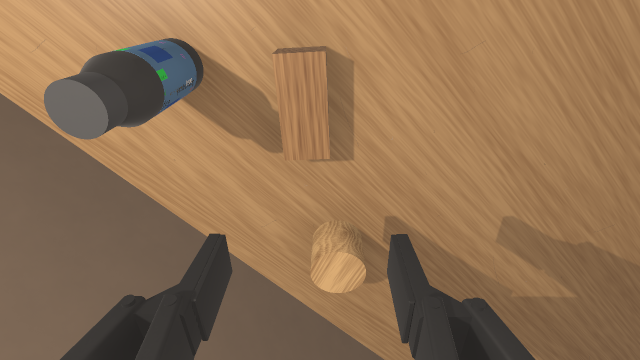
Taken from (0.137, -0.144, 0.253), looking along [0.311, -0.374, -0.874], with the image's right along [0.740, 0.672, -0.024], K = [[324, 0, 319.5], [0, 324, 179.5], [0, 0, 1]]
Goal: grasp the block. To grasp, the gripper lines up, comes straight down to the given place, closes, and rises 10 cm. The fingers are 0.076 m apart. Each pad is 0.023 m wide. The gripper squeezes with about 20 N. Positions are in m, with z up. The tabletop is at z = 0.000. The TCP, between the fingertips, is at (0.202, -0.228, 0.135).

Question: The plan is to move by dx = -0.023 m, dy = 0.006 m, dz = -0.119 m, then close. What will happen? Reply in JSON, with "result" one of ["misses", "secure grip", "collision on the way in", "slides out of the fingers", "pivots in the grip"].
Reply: {"result": "secure grip"}

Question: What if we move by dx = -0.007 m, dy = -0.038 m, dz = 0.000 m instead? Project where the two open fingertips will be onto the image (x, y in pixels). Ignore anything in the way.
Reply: (176, 287) and (323, 288)

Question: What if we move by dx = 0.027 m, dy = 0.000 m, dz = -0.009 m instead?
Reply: (275, 268) and (420, 269)

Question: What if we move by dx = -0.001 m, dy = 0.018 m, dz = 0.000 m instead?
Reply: (250, 230) and (417, 230)

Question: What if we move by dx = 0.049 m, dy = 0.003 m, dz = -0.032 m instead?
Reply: (312, 255) and (438, 256)
